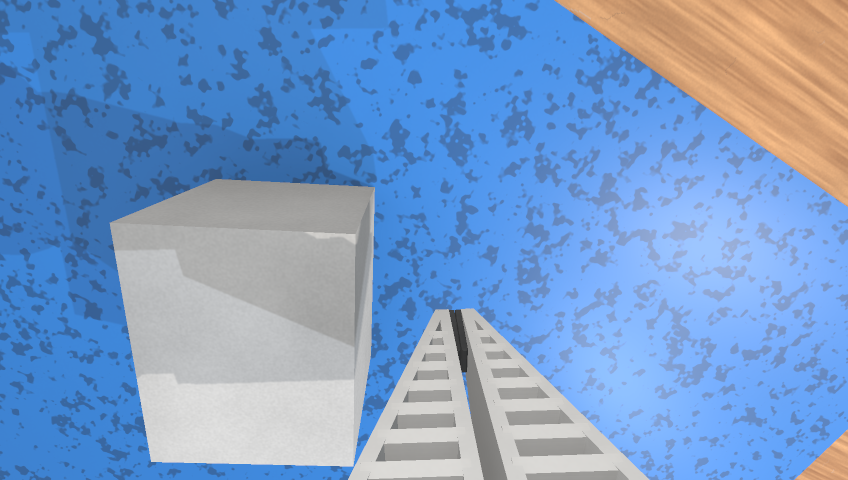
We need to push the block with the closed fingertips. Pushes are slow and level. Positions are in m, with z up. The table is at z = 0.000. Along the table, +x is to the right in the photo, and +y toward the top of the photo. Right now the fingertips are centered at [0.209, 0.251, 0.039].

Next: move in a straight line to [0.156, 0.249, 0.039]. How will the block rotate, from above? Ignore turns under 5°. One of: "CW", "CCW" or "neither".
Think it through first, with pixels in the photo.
The push goes from [454, 320] to [251, 331].
In the photo, it goes mostly left.
The center of mass is at [277, 306]. Projected to the push's height, it's at [262, 330].
The push's line passes through the center of mass.
Pushing left, through the center of mass, slides it with almost no turn.
Answer: neither

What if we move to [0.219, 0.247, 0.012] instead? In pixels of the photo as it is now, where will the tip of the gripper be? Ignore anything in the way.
[474, 290]

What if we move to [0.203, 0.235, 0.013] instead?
[425, 326]
